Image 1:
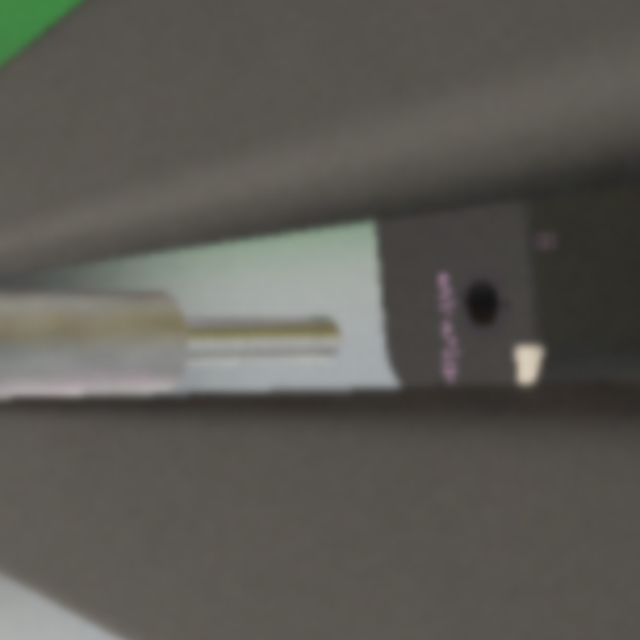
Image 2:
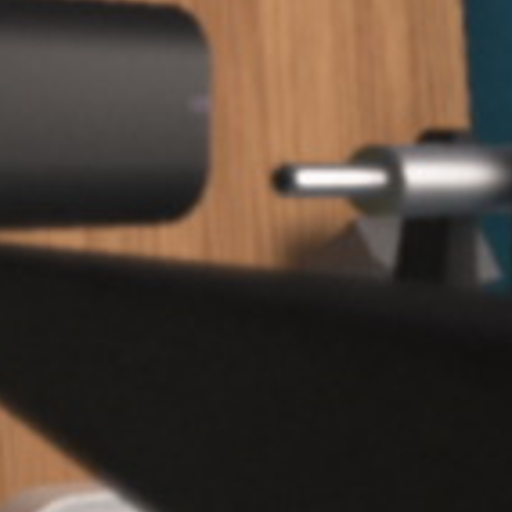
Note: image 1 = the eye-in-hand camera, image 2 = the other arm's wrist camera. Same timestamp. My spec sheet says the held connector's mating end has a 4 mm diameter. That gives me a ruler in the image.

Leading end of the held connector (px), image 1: (332, 338)
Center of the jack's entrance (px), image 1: (482, 303)
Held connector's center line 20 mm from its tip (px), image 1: (141, 341)
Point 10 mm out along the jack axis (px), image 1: (398, 310)
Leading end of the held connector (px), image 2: (281, 180)
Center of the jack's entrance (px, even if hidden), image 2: (140, 156)
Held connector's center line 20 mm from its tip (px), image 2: (383, 180)
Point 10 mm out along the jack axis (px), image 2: (206, 156)
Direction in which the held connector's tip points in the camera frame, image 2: [-0.76, -0.01, -0.65]
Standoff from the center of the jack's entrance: 19.8 mm
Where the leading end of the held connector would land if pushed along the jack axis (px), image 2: (155, 183)
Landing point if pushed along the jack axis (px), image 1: (503, 323)

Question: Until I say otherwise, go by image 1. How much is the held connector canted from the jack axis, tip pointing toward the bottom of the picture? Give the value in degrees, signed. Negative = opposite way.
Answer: 3

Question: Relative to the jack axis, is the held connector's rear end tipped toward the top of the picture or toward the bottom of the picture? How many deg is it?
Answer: 3° up

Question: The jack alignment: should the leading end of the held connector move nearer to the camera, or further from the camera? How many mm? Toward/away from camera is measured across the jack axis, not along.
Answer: 2.7 mm further

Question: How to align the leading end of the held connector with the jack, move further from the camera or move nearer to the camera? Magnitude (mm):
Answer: 2.7 mm further

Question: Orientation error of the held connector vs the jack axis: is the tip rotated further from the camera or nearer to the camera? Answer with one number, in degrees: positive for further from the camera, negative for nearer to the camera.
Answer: 1
